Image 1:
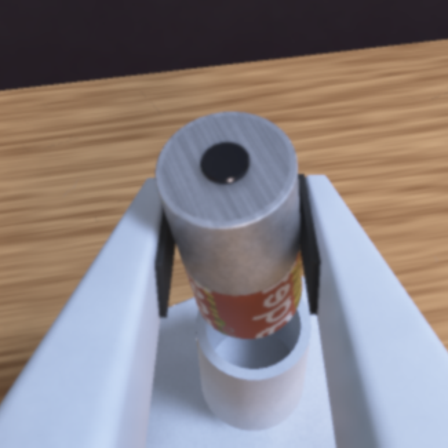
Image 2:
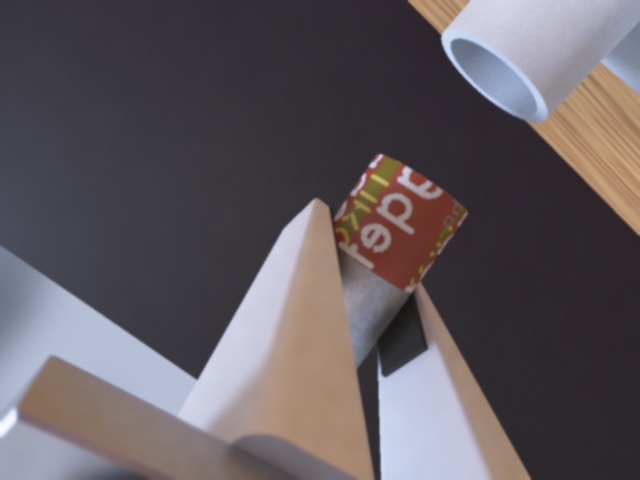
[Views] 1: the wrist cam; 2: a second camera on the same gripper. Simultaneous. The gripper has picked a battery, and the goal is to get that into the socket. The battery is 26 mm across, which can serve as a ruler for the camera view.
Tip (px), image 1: [248, 286]
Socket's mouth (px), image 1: [253, 323]
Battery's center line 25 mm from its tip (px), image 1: [238, 234]
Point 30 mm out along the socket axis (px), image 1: [254, 261]
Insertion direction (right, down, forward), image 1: [0.00, 0.74, 0.68]
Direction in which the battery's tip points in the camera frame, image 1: [0.09, 0.64, 0.76]
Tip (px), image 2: [422, 183]
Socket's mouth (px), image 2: [492, 77]
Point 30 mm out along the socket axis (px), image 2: [407, 171]
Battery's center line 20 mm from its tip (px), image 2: [375, 250]
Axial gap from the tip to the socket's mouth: 30.1 mm
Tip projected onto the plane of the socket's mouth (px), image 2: [512, 84]
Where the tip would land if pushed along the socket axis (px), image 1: [248, 347]
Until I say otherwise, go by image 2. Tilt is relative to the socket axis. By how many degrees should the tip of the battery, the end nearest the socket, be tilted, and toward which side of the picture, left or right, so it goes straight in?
7.6° to the right
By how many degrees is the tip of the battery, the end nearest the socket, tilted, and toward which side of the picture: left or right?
7.6° to the left
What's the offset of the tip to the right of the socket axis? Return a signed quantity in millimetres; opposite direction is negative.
4.7
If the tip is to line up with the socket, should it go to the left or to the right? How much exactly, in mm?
4.7 mm left
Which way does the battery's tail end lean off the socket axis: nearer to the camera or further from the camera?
Nearer
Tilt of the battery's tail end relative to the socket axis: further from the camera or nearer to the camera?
Nearer
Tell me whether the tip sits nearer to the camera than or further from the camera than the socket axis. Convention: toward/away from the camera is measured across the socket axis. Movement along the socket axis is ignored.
Nearer
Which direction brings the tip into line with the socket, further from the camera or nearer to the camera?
Further
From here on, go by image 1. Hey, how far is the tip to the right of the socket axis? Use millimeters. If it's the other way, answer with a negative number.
-1.4
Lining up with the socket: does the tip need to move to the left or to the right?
Right
